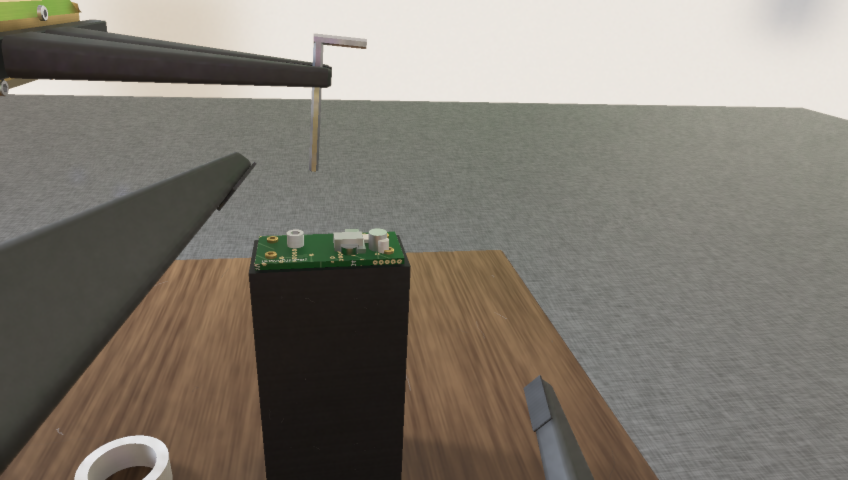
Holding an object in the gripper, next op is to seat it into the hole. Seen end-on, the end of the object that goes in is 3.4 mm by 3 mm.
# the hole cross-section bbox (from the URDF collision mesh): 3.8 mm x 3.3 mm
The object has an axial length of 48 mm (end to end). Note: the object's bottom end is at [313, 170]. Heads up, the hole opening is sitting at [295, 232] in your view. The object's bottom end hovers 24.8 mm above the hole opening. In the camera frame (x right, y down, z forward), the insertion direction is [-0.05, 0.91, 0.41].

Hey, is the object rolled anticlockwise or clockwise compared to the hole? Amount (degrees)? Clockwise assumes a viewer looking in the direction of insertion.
Unclear from this view: somewhere between 31 degrees clockwise and 18 degrees anticlockwise. I'd look again from closer, or from another side.
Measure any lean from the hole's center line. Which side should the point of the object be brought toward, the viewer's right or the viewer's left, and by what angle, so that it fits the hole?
The viewer's right, 4°
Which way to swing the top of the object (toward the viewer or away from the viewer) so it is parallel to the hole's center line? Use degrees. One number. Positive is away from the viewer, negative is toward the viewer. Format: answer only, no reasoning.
-1
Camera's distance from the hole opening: 22.6 cm
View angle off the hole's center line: 66 degrees
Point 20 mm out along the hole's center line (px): [292, 183]
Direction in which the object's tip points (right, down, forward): [-0.11, 0.92, 0.38]
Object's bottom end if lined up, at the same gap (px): [292, 171]
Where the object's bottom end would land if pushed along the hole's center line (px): [315, 232]
